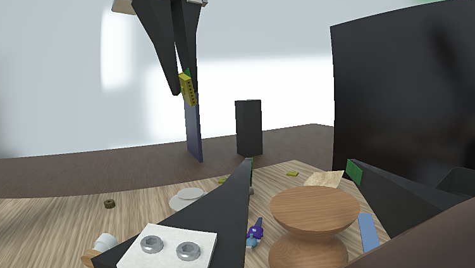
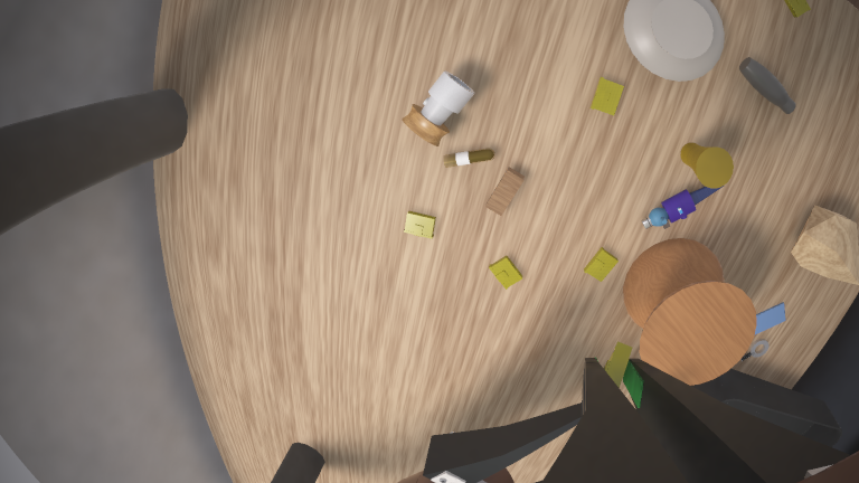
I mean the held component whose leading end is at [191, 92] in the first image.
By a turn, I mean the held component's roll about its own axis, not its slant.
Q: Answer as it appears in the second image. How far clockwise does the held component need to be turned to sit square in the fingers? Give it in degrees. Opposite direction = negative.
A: -22
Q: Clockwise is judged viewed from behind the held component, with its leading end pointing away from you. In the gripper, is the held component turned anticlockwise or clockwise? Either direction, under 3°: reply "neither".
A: clockwise
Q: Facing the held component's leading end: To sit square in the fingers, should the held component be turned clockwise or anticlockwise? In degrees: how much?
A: clockwise, 22°
